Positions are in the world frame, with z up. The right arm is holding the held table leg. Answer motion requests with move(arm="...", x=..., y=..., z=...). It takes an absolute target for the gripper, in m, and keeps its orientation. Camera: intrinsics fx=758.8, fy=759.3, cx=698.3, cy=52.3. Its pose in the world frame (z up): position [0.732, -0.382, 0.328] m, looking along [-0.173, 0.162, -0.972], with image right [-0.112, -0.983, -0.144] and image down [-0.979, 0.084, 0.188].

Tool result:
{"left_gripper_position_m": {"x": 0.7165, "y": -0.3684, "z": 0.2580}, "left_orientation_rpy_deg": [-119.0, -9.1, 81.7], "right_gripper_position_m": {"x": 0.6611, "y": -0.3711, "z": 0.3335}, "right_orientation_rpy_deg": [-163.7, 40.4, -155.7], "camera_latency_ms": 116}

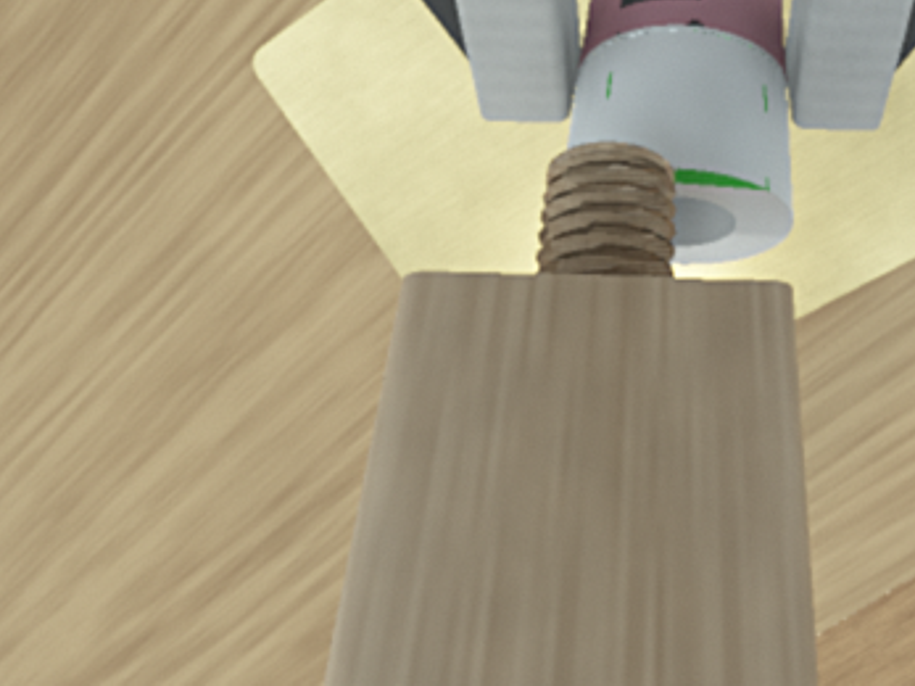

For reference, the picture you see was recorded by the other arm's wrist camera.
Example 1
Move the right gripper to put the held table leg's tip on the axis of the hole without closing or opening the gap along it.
move(arm="right", x=0.6533, y=-0.3738, z=0.3262)
